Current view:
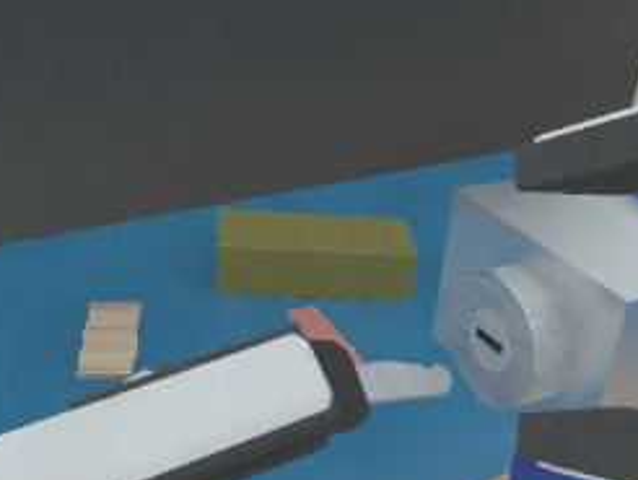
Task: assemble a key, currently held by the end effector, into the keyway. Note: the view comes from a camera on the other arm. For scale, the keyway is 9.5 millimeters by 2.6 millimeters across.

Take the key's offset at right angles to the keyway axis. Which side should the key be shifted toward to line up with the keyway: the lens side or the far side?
the lens side
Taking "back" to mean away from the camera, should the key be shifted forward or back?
forward
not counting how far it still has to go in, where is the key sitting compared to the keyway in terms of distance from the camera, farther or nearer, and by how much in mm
farther, 7 mm
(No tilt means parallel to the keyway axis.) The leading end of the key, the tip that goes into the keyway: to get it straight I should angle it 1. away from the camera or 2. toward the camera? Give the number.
2
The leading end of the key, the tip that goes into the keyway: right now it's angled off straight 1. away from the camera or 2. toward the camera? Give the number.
1
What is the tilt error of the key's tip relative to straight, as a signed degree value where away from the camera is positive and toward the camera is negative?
+12°
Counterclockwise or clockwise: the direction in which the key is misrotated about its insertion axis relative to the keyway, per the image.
clockwise
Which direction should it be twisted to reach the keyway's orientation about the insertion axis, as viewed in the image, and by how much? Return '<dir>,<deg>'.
counterclockwise,33
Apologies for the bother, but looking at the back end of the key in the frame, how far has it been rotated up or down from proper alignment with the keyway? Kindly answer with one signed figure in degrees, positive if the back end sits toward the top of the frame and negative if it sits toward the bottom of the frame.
+7°
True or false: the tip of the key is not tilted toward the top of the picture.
True
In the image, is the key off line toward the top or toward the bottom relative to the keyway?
Toward the bottom
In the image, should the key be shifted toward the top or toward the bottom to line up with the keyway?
Toward the top
